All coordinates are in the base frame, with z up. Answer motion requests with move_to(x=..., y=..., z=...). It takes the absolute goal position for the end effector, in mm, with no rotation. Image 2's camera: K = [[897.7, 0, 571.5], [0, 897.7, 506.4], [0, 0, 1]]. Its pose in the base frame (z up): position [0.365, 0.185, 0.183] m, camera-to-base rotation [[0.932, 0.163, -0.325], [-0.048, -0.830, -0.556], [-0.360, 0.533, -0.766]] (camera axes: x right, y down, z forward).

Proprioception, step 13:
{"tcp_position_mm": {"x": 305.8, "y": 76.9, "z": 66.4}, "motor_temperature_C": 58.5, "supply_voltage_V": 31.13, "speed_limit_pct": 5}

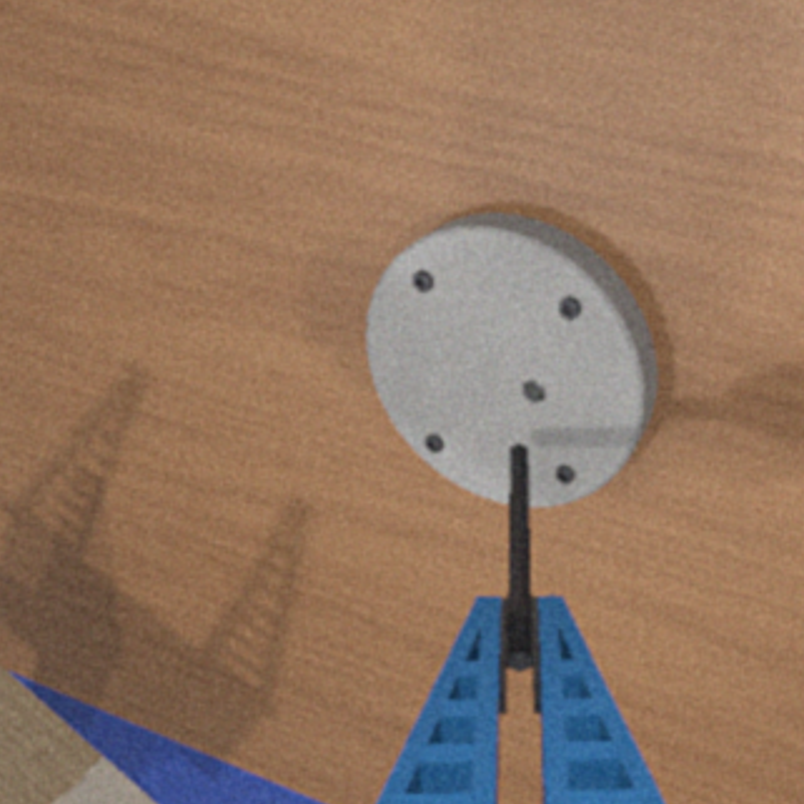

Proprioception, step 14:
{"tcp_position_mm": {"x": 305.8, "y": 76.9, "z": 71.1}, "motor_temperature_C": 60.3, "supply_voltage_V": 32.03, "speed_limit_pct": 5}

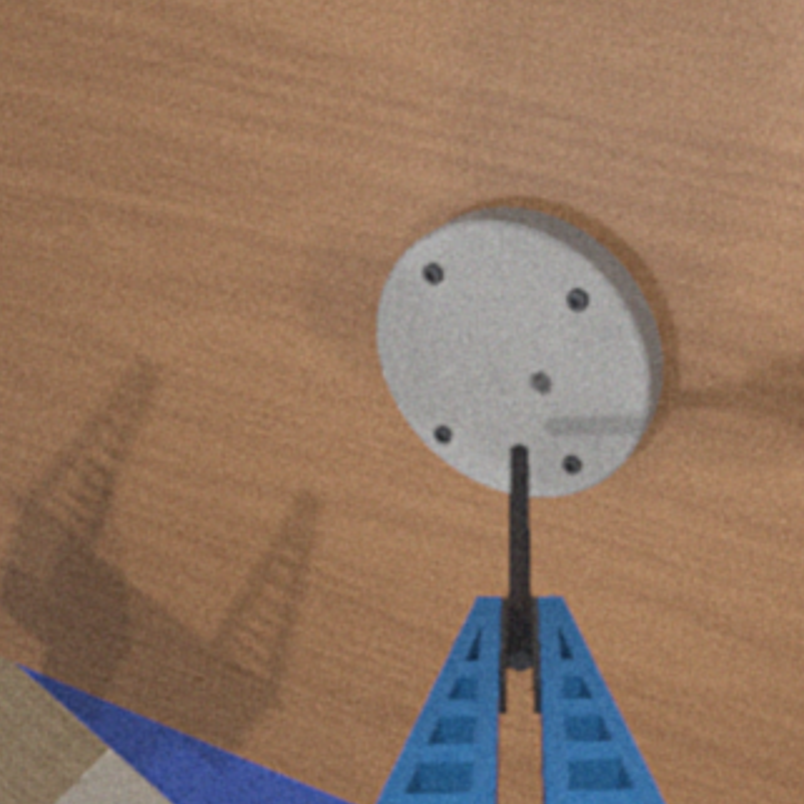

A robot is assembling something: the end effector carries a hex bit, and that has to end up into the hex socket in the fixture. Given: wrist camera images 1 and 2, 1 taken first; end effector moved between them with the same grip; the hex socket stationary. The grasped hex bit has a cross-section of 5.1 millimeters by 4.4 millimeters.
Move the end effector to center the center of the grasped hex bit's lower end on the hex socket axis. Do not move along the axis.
move_to(x=307.9, y=89.7, z=71.1)
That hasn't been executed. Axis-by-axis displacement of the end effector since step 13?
{"x": 0.0, "y": 0.0, "z": 4.7}
